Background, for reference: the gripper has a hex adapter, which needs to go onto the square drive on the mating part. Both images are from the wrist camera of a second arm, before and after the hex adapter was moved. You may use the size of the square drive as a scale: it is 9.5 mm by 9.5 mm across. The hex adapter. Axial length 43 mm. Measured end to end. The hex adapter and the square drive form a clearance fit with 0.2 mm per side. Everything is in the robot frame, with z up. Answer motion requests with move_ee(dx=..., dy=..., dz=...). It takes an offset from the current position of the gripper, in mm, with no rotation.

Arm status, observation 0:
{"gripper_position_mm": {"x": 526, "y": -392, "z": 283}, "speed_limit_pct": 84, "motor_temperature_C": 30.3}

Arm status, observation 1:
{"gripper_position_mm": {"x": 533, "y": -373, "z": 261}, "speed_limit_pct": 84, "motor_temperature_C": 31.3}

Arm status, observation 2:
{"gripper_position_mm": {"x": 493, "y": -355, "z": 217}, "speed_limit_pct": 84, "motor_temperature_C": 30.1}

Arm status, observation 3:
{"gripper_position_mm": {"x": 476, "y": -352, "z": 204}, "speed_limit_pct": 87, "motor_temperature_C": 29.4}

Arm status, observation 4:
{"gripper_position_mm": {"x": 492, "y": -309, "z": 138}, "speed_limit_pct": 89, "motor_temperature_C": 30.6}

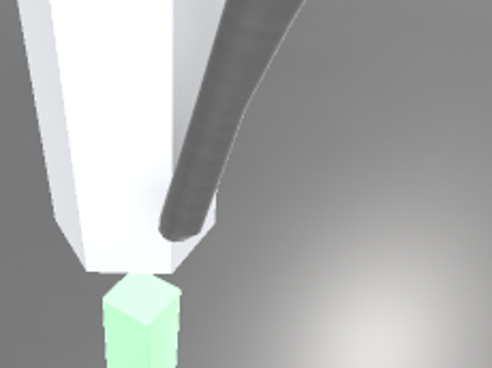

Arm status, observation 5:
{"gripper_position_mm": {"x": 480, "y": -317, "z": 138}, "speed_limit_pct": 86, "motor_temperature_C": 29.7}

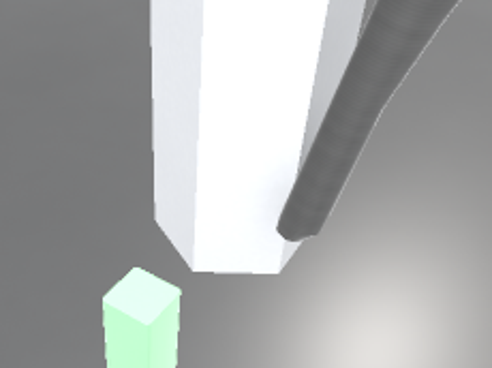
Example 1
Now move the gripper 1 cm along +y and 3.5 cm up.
move_ee(dx=0, dy=10, dz=35)
